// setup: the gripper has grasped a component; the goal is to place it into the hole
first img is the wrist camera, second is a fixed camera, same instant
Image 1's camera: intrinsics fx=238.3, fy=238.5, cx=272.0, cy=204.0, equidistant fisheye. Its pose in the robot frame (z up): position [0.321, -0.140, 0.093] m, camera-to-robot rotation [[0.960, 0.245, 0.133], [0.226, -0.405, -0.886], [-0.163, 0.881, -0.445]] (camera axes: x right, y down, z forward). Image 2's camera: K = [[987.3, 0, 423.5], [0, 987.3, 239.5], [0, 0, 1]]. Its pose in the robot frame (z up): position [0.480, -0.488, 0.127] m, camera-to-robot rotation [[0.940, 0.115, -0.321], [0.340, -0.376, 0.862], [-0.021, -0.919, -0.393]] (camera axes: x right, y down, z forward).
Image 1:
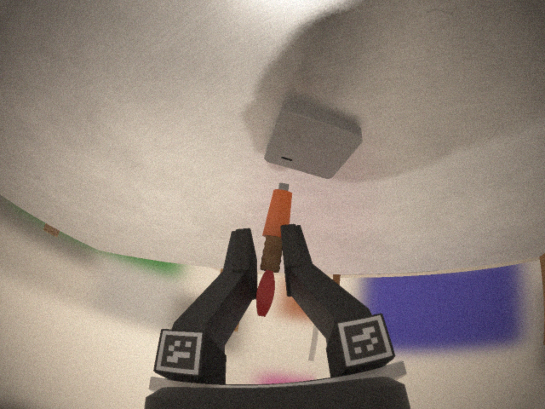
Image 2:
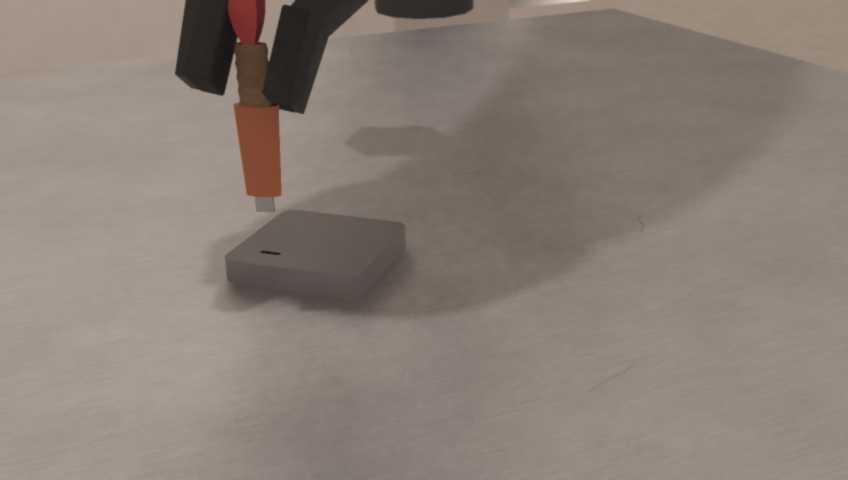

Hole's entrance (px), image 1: (286, 158)
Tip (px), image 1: (284, 183)
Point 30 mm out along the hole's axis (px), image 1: (279, 204)
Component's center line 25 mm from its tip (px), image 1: (277, 224)
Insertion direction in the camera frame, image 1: [0.16, -0.88, 0.44]
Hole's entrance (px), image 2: (270, 252)
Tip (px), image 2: (265, 211)
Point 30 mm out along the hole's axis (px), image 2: (262, 158)
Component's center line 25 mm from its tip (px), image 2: (258, 129)
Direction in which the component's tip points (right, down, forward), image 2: [0.02, 0.92, 0.39]
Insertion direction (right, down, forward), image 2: [0.02, 0.92, 0.39]
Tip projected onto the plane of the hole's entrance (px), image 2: (269, 257)
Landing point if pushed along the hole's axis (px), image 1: (287, 162)
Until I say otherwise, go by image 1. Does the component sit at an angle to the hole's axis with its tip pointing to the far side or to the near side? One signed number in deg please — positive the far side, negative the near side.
0
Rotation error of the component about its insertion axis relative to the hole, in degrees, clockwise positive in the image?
-10
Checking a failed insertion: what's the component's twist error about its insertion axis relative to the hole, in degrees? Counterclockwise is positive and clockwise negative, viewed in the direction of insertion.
10°
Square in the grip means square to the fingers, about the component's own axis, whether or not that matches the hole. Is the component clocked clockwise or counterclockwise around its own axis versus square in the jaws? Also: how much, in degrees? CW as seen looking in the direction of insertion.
Clockwise, 7 degrees
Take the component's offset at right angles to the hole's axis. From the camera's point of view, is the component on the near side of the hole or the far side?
The far side.
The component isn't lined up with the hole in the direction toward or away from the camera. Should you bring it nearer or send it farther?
Nearer
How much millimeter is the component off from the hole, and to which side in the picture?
0.9 mm to the right
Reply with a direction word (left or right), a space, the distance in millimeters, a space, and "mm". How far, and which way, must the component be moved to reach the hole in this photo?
left 0.9 mm
